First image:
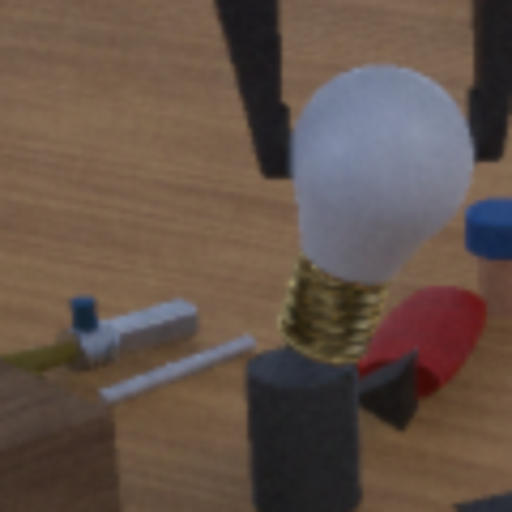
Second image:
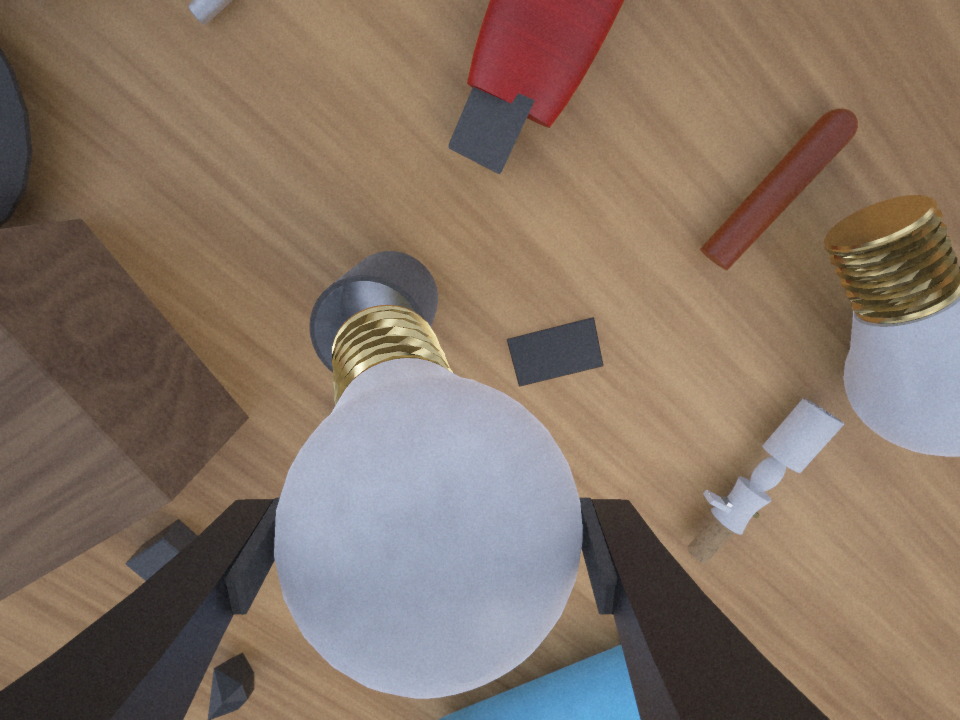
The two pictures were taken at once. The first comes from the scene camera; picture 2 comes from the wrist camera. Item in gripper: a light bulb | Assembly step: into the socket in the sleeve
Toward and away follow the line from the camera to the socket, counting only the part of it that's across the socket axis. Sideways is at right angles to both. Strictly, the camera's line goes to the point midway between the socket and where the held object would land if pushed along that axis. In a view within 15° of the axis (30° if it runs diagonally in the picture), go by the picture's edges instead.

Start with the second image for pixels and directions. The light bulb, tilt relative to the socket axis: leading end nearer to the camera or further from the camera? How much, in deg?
Nearer, 1 deg

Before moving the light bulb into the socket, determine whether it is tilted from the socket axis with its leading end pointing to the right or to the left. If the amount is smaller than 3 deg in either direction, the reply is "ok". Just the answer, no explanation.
Left

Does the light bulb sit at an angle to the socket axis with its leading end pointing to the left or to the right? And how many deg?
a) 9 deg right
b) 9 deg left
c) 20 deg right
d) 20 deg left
d

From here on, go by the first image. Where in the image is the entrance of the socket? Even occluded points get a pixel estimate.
(300,365)

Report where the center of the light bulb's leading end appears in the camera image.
(321,339)

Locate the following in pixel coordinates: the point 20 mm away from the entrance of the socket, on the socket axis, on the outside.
(297,295)

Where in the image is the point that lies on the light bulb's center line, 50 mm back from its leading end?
(375,176)

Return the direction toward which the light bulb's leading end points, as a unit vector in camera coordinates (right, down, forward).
[-0.31, 0.78, 0.55]

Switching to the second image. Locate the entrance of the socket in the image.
(367,333)

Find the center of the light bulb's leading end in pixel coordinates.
(384,350)

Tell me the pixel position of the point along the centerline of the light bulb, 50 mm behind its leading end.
(425,498)

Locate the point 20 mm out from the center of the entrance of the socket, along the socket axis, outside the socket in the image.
(349,360)

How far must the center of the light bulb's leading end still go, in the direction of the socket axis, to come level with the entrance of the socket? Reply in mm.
7.5 mm

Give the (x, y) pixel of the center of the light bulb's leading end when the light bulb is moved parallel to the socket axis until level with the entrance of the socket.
(389,340)

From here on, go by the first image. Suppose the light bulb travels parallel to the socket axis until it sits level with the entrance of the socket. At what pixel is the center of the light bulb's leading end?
(322,366)
